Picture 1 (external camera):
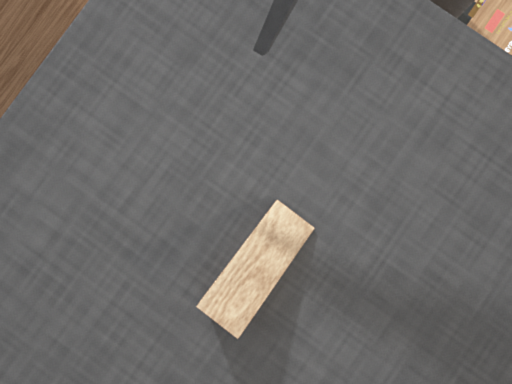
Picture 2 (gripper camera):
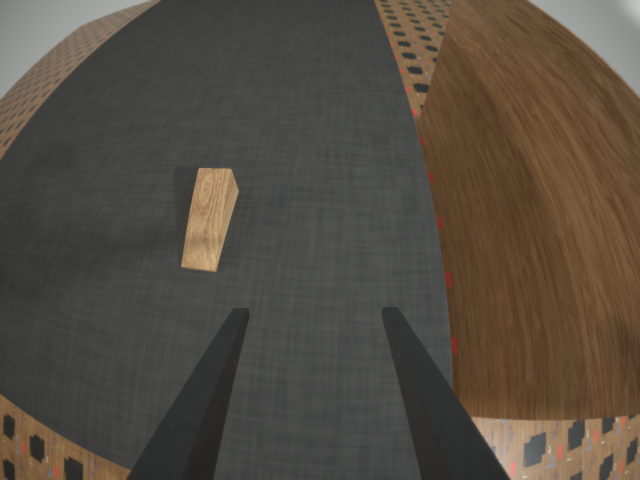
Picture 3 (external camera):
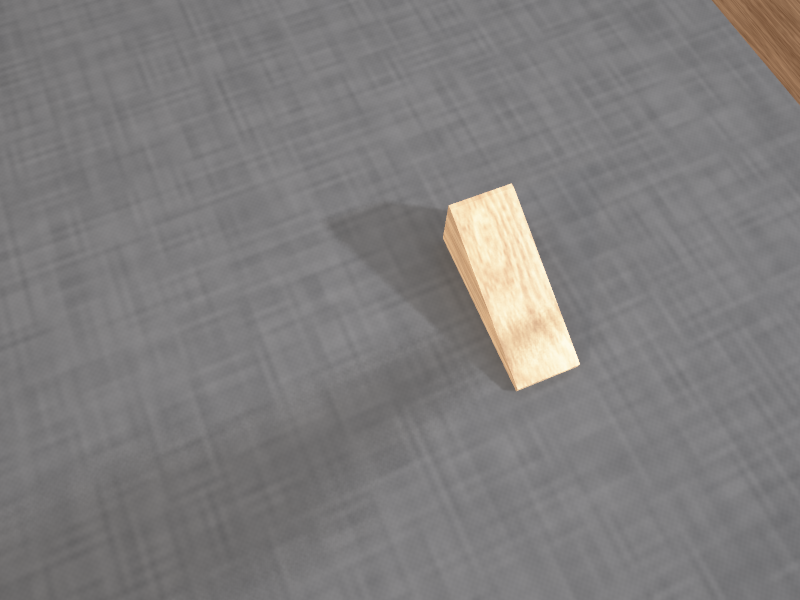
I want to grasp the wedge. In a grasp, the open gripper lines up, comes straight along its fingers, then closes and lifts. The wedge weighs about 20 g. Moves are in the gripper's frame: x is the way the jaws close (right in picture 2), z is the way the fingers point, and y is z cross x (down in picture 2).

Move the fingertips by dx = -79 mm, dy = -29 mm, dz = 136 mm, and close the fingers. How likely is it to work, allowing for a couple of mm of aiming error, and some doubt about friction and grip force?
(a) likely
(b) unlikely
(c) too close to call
a

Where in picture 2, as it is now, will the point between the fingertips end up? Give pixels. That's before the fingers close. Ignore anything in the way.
(219, 183)

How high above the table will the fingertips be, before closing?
10 mm

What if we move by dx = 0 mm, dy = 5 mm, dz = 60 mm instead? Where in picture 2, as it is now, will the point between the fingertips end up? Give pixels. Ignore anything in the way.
(315, 260)

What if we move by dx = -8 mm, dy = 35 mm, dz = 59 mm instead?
(302, 302)

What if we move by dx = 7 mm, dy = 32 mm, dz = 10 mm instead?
(329, 352)
